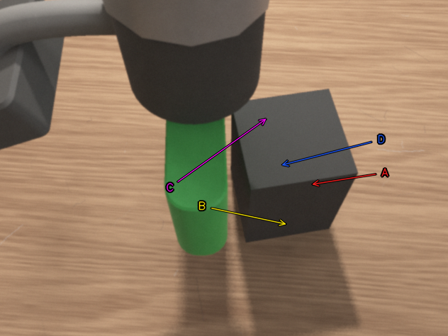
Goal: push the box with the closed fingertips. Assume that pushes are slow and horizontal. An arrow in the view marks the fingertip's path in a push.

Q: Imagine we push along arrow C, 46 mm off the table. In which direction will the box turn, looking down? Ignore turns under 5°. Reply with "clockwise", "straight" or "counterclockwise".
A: clockwise

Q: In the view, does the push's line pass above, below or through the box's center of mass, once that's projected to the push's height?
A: Above it

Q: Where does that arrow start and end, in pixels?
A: From (177, 181) to (265, 119)
